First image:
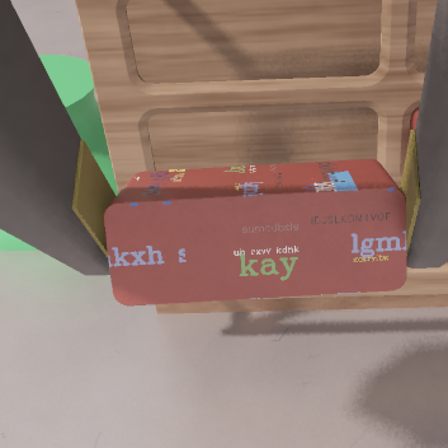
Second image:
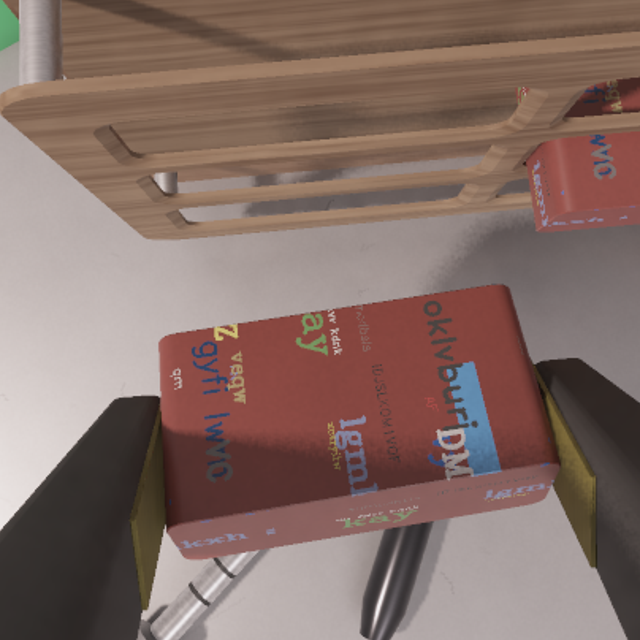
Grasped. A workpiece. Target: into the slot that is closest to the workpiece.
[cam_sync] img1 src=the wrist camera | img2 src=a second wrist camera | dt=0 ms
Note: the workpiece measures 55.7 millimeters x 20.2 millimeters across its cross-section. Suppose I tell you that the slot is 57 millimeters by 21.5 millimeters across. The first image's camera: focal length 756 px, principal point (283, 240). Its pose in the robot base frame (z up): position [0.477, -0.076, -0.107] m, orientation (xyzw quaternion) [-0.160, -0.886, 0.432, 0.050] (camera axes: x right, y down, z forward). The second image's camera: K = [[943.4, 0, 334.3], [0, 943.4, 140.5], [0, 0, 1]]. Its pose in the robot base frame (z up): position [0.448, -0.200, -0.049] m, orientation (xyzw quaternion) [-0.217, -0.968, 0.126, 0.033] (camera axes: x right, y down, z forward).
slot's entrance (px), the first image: (263, 150)
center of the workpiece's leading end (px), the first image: (258, 210)
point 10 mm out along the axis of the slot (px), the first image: (262, 172)
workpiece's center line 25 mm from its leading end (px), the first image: (257, 242)
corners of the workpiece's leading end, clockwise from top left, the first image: (127, 172), (383, 157), (384, 246), (137, 260)
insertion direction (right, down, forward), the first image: [0.02, -0.62, 0.78]
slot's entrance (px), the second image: (323, 176)
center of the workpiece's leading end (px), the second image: (337, 336)
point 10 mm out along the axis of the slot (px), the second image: (328, 234)
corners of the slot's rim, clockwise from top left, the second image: (145, 177), (499, 146), (478, 176), (166, 203)
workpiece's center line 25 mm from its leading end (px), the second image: (363, 491)
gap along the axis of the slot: 27 mm
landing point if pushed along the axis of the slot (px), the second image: (322, 175)
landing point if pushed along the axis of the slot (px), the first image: (263, 145)

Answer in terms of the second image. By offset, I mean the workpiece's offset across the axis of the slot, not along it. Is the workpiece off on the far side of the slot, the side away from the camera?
No

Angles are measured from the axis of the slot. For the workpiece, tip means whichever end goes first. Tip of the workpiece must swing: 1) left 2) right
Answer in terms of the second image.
2

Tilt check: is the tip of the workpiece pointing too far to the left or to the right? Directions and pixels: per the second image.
left

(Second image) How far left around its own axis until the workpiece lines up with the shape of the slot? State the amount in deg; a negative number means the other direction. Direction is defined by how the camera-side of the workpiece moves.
0.0

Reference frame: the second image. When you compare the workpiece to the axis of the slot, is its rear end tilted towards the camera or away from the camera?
towards

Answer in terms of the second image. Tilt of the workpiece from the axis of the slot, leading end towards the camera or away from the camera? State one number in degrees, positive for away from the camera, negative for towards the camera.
21.7

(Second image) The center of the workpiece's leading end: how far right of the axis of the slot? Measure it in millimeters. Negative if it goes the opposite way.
0

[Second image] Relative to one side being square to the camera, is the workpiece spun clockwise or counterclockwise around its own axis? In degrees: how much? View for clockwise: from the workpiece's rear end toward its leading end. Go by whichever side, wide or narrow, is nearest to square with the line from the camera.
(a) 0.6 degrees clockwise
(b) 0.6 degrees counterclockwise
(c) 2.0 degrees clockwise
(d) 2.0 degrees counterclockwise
c
